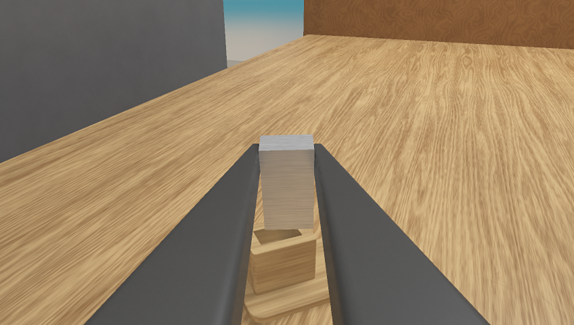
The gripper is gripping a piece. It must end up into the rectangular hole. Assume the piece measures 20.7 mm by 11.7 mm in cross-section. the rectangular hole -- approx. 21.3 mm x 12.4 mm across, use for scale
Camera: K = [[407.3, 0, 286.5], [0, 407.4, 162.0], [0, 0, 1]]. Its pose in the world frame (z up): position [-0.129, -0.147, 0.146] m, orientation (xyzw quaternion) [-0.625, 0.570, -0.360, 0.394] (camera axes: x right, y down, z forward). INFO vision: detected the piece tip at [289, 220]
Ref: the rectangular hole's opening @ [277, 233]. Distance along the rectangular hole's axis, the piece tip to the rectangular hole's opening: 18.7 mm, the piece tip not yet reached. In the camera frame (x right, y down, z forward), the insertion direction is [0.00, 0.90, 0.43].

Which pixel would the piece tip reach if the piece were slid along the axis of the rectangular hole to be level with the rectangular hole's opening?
[289, 255]

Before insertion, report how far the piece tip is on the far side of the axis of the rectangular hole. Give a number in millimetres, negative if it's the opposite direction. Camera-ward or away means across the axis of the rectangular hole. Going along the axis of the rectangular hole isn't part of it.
-16.9

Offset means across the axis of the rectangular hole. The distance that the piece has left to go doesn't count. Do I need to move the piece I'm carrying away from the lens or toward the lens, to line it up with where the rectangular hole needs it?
I need to move it away from the lens.

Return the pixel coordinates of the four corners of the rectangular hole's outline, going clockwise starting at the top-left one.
[252, 231], [292, 221], [302, 235], [261, 245]

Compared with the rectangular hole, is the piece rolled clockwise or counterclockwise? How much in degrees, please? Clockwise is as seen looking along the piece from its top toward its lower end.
Clockwise, 22.7°

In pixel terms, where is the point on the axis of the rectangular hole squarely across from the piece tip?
[277, 200]

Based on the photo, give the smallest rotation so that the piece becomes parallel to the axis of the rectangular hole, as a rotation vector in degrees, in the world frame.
[1, 7, 0]

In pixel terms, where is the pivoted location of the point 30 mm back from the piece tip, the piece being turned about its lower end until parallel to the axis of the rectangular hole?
[289, 157]

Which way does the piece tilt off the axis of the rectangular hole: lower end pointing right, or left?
Right

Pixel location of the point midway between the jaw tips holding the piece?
[286, 153]

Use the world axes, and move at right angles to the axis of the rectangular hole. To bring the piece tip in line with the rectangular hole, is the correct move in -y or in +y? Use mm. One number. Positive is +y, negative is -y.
7.1

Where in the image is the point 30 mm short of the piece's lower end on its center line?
[287, 161]

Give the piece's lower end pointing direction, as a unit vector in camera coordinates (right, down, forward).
[0.03, 0.85, 0.53]

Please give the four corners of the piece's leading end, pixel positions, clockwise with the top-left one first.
[265, 212], [312, 211], [313, 228], [264, 229]

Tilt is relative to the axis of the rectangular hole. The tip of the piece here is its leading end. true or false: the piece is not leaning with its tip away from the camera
false

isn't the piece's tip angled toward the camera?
no

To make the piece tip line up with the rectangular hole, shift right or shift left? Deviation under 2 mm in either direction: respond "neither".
Left

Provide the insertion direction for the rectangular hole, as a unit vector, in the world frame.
[0.00, 0.00, -1.00]

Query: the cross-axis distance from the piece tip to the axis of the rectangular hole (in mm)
17.8 mm
